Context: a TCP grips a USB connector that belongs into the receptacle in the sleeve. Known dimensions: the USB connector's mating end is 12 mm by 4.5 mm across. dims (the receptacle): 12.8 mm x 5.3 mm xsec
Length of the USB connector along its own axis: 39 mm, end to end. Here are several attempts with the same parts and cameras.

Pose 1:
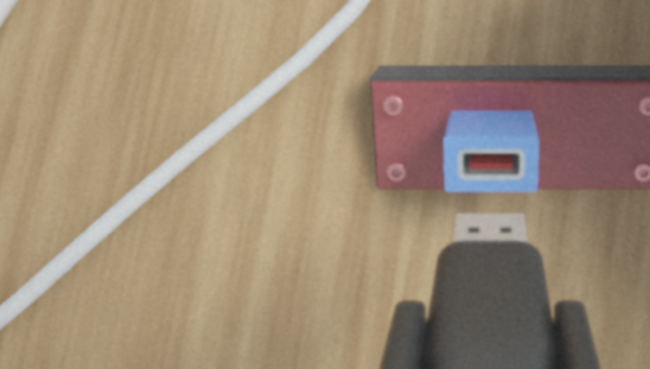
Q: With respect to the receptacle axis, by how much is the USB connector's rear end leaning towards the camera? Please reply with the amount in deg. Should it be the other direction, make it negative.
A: 0
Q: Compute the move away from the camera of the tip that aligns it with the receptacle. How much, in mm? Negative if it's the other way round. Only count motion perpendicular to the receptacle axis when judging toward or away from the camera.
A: -0.2
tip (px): x=489, y=224

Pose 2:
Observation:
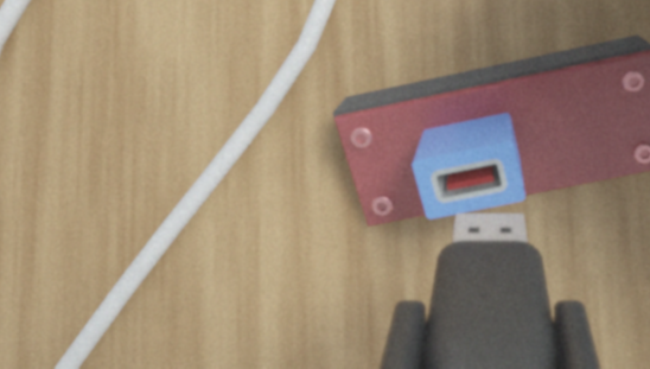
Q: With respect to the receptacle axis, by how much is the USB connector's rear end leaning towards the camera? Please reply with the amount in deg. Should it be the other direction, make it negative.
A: 0
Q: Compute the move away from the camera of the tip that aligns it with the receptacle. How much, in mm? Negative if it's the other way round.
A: -0.9
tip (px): x=489, y=224

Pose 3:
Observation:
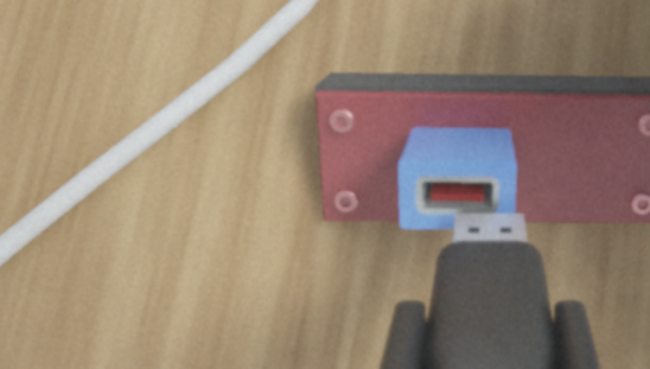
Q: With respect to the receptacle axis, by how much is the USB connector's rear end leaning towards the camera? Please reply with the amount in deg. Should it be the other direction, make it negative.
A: -2
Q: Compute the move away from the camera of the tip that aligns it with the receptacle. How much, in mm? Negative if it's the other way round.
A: -4.2
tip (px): x=489, y=224

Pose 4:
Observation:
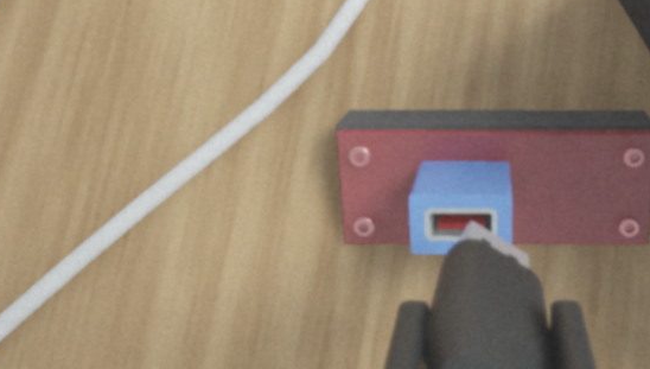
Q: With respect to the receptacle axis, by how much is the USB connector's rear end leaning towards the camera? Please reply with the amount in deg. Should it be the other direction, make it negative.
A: +8
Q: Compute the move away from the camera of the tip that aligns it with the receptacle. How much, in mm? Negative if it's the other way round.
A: +3.6
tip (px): x=493, y=247
